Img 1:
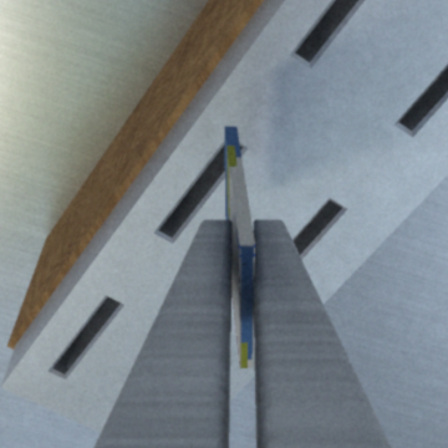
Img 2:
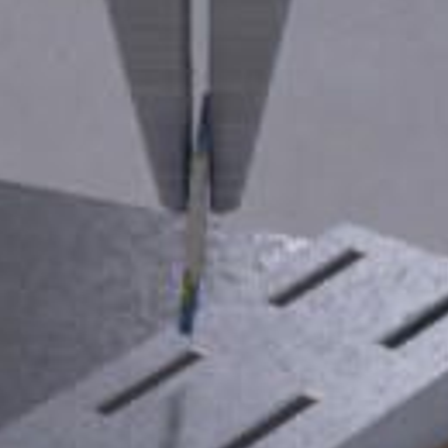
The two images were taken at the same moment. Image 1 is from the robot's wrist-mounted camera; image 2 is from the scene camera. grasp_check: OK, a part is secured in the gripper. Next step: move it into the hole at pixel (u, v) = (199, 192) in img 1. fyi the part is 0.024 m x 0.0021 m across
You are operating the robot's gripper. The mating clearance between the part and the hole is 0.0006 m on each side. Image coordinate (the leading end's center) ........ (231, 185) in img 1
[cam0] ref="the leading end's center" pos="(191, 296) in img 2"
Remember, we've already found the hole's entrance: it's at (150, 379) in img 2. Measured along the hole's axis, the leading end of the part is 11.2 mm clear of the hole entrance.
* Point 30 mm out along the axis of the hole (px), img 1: (190, 289)
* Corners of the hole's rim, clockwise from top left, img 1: (228, 140), (243, 149), (171, 239), (158, 232)
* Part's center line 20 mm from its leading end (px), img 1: (240, 257)
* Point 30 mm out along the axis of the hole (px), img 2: (145, 217)
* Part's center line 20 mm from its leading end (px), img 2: (199, 192)
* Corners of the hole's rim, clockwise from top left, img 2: (92, 407), (191, 346), (205, 352), (107, 413)
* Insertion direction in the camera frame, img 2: [0.03, 0.89, 0.45]
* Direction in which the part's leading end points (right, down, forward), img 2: [-0.05, 0.86, 0.51]
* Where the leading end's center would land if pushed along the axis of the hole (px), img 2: (192, 355)
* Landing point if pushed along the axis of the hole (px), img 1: (231, 154)
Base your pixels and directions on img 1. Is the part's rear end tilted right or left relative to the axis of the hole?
Right
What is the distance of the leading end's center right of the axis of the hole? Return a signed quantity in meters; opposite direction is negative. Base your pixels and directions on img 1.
0.0057
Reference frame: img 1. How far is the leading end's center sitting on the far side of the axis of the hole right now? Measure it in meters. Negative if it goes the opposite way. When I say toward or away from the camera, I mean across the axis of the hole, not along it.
-0.0087
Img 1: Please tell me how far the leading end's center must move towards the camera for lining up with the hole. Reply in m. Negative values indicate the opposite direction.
-0.0087
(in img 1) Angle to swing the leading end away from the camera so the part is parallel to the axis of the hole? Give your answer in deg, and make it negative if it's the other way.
3
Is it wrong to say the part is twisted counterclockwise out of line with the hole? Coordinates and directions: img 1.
No
